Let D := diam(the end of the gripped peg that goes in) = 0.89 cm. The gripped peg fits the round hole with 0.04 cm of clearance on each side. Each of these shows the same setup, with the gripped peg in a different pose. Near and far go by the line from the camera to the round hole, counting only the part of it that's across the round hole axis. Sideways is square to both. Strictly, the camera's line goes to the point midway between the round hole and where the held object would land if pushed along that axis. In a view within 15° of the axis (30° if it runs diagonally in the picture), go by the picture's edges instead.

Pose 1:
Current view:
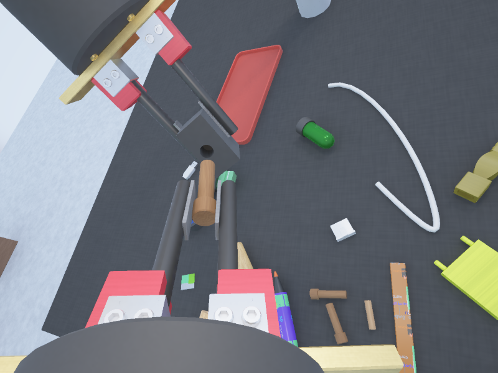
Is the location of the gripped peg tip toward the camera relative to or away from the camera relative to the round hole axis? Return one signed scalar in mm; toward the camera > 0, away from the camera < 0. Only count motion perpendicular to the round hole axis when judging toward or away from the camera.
1.1
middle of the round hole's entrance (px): [206, 151]
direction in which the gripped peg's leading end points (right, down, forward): [-0.07, -0.69, 0.72]

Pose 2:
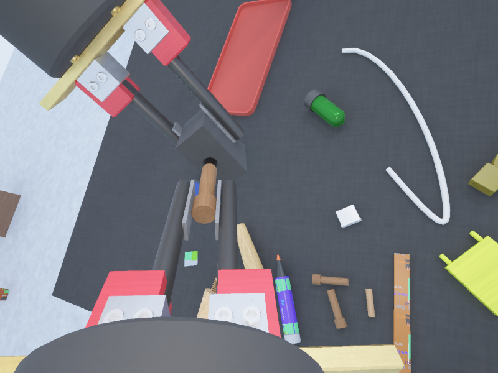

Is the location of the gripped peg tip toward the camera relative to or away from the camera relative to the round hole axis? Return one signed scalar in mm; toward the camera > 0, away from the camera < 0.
0.0
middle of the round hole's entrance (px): [210, 164]
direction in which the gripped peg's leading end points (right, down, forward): [-0.05, -0.58, 0.82]

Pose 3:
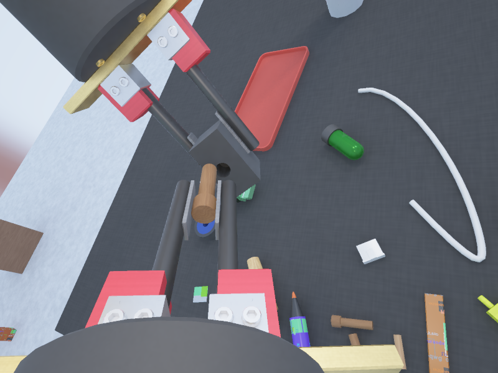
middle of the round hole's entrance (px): [222, 170]
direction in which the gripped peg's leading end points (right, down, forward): [-0.05, -0.58, 0.82]
